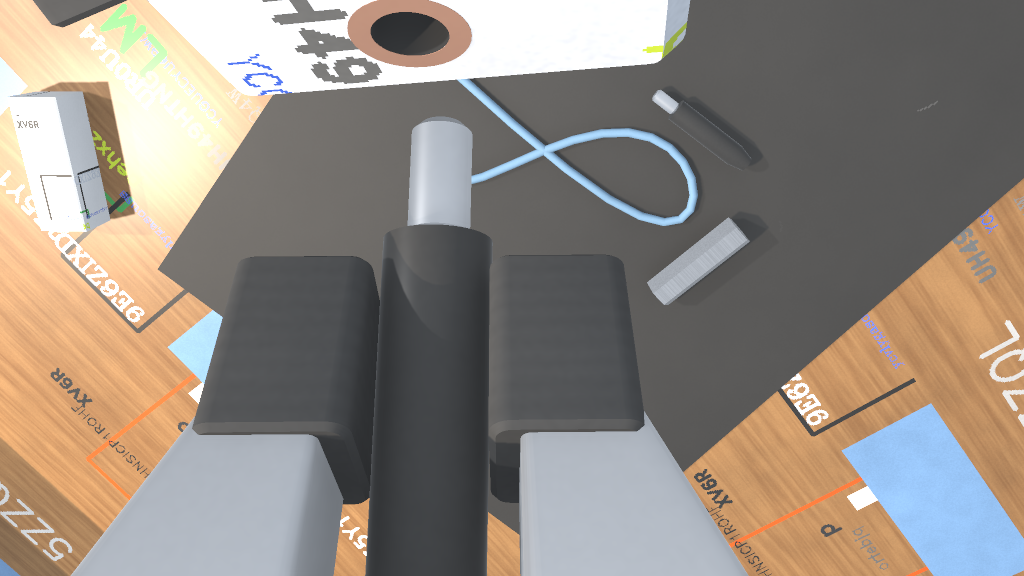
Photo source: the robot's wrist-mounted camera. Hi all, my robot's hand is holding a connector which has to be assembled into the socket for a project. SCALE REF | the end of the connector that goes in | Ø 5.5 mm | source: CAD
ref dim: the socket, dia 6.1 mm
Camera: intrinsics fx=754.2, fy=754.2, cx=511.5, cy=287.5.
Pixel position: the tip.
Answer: [442, 126]

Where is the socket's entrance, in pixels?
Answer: [410, 34]

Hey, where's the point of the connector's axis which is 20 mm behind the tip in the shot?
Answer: [434, 343]

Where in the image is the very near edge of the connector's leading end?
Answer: [443, 116]

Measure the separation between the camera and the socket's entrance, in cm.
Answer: 6.2 cm

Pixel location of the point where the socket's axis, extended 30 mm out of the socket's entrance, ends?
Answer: [400, 427]

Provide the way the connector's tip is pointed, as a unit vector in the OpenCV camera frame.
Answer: [0.01, -0.97, 0.24]

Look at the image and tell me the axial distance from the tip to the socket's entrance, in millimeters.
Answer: 2.3

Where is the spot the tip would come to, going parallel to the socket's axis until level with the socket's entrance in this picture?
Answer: [442, 102]

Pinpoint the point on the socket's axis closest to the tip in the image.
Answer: [409, 61]

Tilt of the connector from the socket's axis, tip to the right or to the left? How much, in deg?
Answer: 1 deg right

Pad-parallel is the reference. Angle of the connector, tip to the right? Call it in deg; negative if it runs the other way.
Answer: 1

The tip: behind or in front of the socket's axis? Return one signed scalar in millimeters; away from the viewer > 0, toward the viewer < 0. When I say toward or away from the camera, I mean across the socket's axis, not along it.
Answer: 10.9

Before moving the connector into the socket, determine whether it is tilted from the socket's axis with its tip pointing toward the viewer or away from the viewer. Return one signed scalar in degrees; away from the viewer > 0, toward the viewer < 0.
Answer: 0
